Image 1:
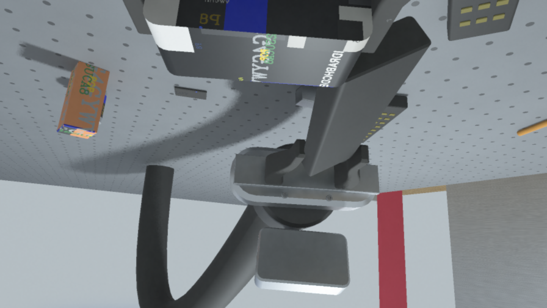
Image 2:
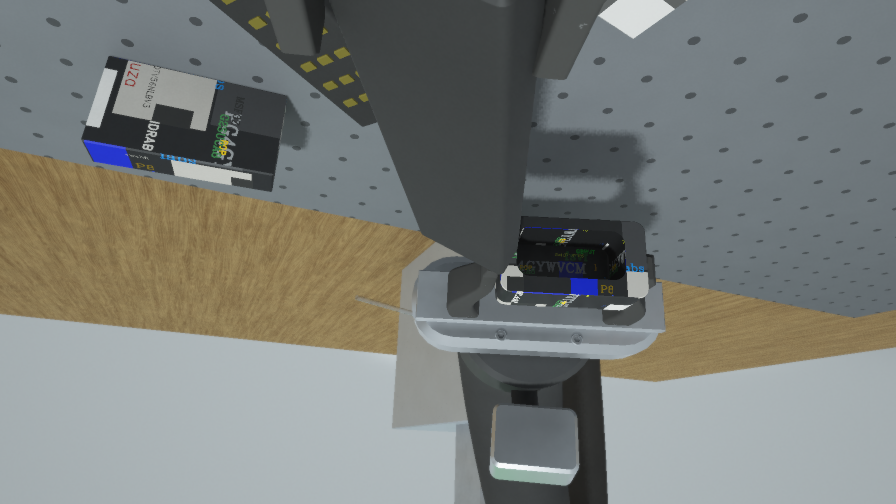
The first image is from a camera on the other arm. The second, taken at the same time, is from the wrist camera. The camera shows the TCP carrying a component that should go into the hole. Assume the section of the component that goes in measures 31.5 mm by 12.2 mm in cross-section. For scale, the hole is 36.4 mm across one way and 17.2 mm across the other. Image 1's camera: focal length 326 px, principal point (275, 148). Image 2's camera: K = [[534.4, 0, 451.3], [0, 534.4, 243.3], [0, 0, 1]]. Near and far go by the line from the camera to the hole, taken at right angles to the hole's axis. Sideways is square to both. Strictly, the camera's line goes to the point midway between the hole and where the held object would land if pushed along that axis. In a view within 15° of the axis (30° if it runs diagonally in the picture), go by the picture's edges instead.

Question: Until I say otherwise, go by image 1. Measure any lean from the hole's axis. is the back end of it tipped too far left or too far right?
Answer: right
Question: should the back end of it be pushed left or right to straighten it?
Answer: left
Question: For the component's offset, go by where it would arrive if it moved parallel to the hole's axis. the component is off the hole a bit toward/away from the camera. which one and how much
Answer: away, 12.0 mm
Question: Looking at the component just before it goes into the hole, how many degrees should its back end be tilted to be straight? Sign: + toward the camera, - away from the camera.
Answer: +2°
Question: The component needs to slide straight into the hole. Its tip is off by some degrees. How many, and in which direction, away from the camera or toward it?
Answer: 2 degrees, toward the camera.
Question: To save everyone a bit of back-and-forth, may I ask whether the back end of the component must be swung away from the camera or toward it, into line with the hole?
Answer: Toward
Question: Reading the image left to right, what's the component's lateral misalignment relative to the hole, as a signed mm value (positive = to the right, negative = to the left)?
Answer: +32.6 mm
